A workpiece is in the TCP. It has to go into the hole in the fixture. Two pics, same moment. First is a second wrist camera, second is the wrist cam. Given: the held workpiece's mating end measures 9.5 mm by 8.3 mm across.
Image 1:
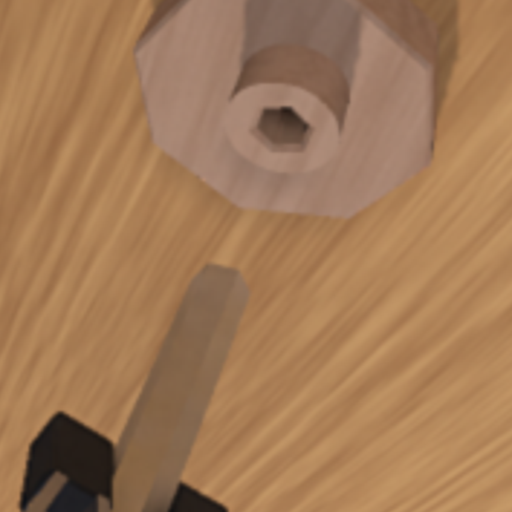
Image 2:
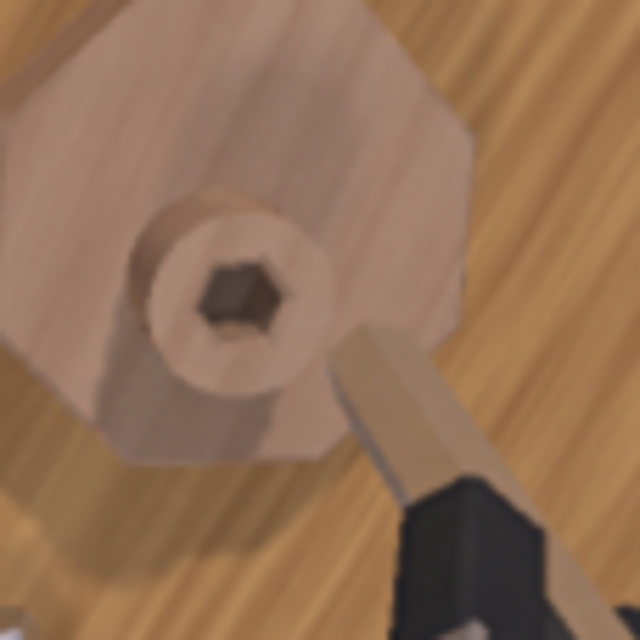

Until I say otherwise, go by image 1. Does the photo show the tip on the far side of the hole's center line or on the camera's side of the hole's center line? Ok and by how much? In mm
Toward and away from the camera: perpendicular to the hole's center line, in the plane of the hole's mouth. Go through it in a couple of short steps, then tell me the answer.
Image 1: tip at (221, 283), hole at (281, 129)
Image 2: tip at (370, 362), hole at (243, 305)
Let g be the gap along the axis, d the offset away from image 1's camera, and s the offset to the right in image 1
s ≈ -1.2 mm
In image 1 it looks 25.7 mm out along the axis: 0.67 g + 0.74 d = 25.7
In image 2 it looks 4.9 mm across the axis (right is positive): 0.89 d - 0.45 s = 4.9
Solving: g = 32.9 mm, d = 4.9 mm
So: far side, 4.9 mm
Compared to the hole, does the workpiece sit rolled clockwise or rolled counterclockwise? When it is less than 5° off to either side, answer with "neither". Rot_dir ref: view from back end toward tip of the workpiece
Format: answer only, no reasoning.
clockwise
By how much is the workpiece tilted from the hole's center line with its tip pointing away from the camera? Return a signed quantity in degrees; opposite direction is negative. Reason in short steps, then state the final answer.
If it were straight, the workpiece would be seen about 52° from end-on
It's seen about 42° from end-on
Its back end leans 52 - 42 = 10° towards the camera, so its tip points away from the camera
So: 10
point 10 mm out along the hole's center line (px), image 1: (268, 167)
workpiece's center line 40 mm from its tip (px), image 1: (141, 475)
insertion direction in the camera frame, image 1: [0.32, -0.64, 0.70]
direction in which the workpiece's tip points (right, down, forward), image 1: [0.32, -0.51, 0.80]
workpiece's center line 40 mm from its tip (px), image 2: (529, 602)
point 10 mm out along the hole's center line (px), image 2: (269, 333)
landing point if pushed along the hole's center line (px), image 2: (269, 267)
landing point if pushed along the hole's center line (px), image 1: (268, 146)
